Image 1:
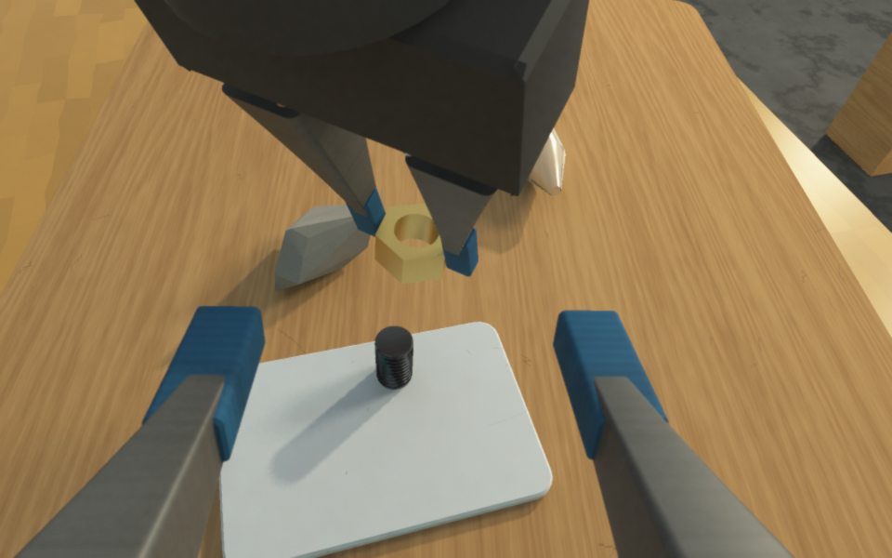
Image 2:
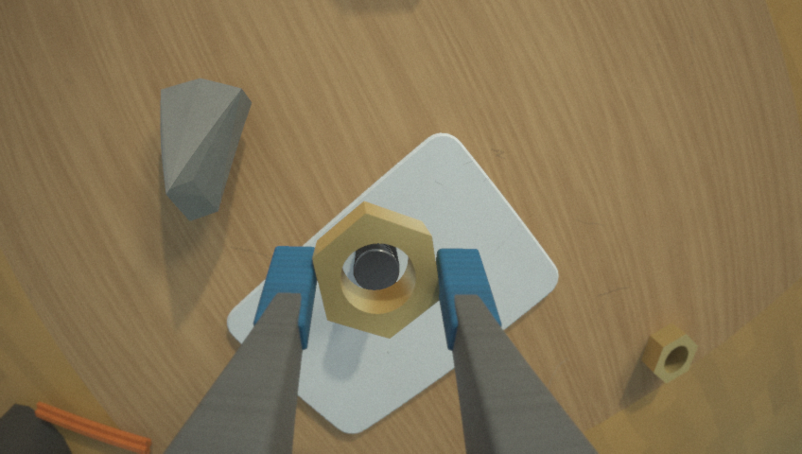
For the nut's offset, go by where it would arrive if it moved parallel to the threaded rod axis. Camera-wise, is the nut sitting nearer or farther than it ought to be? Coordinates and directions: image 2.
nearer
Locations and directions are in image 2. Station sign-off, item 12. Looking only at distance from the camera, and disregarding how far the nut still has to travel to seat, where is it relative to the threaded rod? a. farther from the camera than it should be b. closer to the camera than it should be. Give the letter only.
b
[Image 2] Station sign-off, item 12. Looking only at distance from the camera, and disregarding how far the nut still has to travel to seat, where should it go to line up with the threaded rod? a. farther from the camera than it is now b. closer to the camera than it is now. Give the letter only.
a
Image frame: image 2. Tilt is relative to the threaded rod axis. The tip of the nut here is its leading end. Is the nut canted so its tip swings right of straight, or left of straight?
Left
